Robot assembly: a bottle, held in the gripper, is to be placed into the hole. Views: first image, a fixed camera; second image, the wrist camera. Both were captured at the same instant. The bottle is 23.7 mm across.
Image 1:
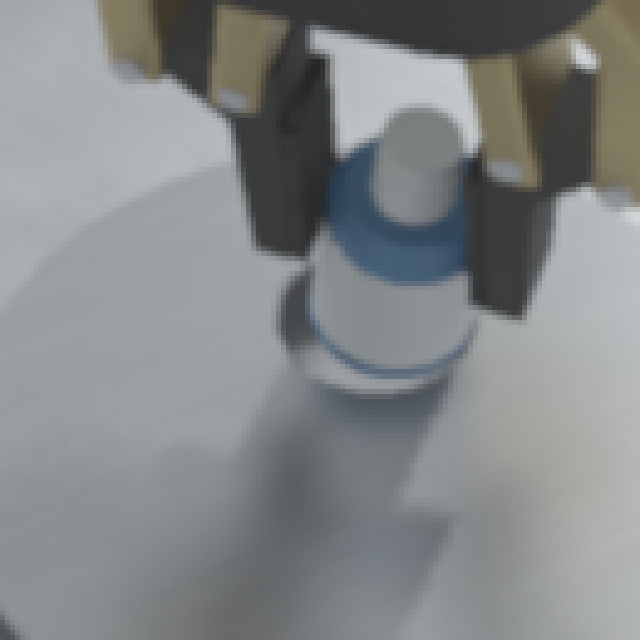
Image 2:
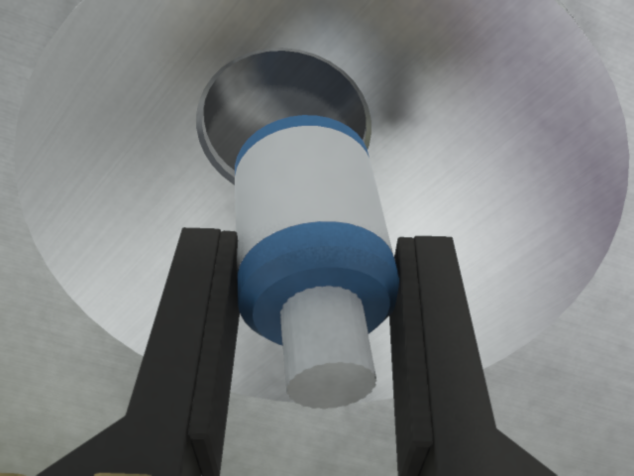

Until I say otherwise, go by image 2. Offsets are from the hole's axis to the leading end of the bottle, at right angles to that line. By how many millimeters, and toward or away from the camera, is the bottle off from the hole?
3.8 mm away from the camera.
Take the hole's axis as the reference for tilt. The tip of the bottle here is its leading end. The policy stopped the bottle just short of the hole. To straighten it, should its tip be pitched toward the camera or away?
Its tip should be pitched away from the camera.
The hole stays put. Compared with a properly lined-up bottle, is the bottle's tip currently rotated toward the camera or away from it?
The tip is rotated 6° toward the camera.
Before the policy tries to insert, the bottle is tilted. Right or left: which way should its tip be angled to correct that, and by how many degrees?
Right, 8 degrees
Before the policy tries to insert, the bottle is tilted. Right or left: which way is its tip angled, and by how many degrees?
Left, 8 degrees
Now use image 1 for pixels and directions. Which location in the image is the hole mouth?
x=376, y=312
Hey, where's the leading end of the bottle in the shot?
x=389, y=319
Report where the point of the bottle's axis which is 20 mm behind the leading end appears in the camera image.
x=404, y=241
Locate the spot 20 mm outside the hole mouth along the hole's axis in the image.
x=378, y=219
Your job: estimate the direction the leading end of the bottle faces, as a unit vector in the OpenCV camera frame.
[-0.11, 0.61, 0.78]
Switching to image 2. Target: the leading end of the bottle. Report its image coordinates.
x=301, y=163
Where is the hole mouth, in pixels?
x=283, y=131
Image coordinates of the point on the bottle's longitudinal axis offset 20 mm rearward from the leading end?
x=313, y=246
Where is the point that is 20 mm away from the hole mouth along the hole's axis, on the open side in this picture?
x=275, y=199
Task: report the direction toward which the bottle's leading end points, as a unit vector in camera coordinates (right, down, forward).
[-0.10, -0.73, 0.67]
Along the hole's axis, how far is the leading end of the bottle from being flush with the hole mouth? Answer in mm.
3.9 mm
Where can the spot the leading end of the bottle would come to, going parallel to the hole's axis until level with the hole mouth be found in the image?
x=302, y=151
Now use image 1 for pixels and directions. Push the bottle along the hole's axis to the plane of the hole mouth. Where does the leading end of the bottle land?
x=389, y=337
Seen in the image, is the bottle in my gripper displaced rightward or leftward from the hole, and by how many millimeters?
Rightward, 1.9 mm
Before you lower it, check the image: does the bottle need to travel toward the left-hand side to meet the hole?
Yes
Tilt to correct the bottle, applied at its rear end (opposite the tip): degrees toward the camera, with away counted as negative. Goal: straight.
-8°
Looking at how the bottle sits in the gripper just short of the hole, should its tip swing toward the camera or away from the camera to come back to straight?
Its tip should swing 8° toward the camera.
